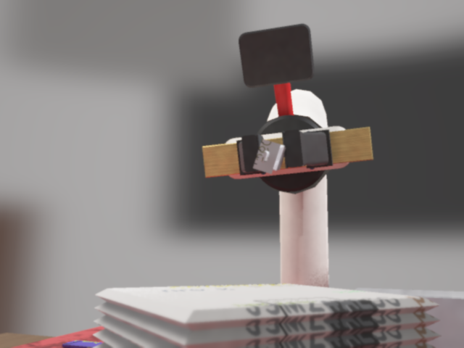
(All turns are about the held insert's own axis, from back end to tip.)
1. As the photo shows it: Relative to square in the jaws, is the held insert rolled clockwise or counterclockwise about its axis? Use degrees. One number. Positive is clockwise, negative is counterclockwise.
24

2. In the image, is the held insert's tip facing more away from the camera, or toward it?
Toward

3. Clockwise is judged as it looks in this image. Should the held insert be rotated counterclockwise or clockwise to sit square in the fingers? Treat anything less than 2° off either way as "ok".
Counterclockwise
